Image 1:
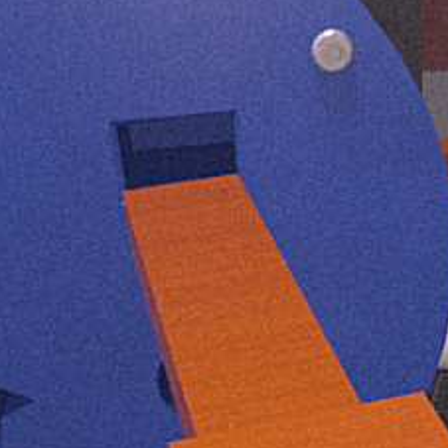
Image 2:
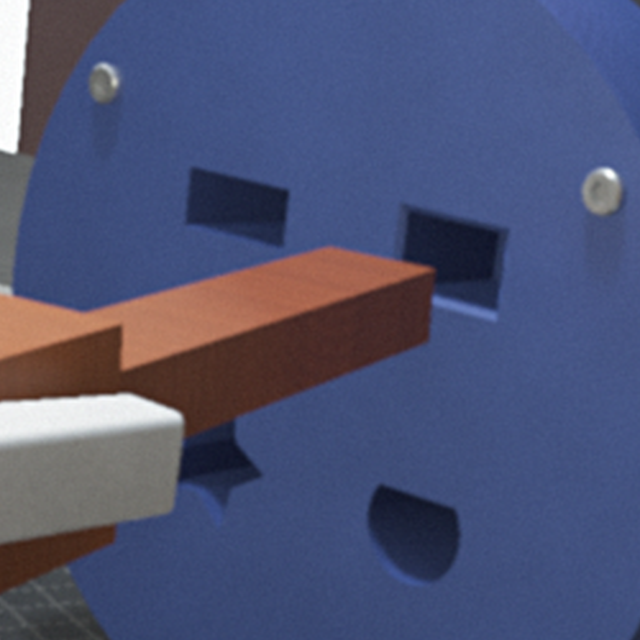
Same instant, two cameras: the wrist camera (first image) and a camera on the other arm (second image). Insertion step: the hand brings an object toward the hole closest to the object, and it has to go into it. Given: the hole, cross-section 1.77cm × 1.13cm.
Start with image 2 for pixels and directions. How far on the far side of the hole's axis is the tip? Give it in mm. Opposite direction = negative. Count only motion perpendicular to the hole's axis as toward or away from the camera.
1
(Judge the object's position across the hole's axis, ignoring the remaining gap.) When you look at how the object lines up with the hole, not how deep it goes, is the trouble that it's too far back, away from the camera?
Yes
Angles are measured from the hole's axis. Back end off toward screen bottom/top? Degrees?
Toward screen bottom, 7°
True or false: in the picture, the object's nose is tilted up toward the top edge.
True
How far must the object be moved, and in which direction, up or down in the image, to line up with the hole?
4 mm up
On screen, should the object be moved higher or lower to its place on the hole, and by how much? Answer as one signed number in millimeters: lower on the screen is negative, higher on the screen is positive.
+4 mm
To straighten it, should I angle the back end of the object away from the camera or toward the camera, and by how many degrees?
Away from the camera, 7 degrees
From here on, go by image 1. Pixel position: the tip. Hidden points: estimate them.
[183, 213]
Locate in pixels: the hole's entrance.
[178, 157]
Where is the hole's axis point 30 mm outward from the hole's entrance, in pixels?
[177, 227]
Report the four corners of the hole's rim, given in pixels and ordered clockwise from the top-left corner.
[115, 127], [232, 116], [239, 187], [126, 198]
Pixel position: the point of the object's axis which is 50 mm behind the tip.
[260, 402]
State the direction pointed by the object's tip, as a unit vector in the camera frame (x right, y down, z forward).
[-0.27, -0.52, 0.81]
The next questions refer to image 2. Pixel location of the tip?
[380, 293]
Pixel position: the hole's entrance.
[447, 261]
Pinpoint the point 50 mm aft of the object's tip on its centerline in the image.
[148, 370]
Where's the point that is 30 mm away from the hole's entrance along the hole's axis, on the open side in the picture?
[306, 271]
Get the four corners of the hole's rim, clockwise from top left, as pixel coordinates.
[404, 210], [503, 234], [492, 313], [394, 287]
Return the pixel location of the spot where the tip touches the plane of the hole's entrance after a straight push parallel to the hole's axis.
[446, 287]
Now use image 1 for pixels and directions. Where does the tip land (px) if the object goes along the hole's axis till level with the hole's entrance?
[183, 180]
